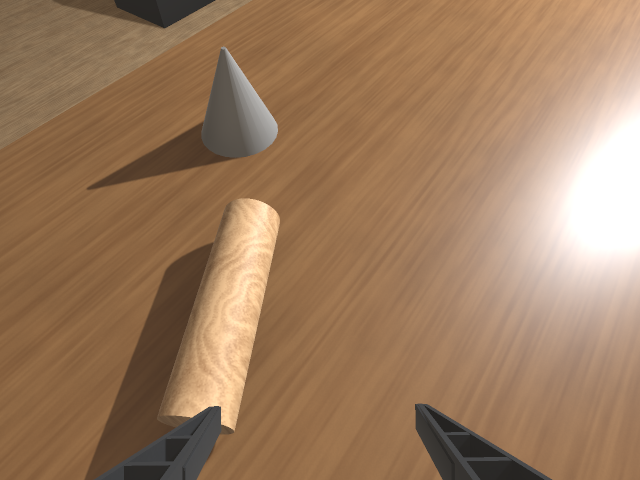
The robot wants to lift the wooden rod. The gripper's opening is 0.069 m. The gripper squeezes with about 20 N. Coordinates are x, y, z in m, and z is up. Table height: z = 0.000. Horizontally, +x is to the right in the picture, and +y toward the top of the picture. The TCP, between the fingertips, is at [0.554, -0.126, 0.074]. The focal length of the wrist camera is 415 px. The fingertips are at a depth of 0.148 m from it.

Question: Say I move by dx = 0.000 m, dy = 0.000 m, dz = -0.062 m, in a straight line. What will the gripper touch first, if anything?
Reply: Nothing

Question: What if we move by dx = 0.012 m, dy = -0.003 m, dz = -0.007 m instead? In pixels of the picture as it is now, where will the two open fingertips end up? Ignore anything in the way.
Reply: [255, 430] and [444, 427]
